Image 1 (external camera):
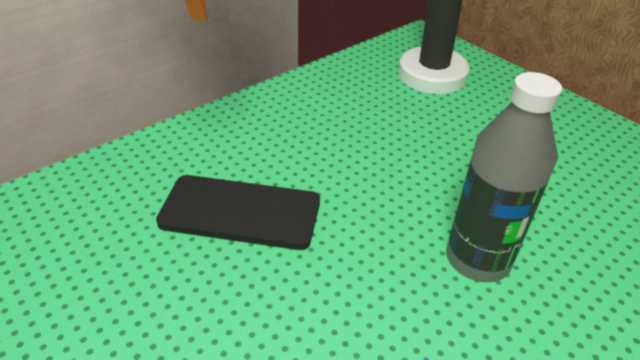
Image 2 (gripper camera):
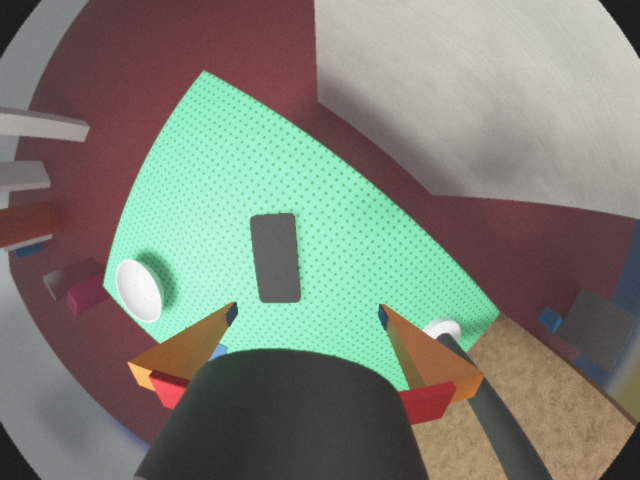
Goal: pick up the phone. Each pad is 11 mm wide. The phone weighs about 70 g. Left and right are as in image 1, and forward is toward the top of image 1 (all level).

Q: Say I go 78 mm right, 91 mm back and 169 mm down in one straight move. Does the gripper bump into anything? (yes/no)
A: no
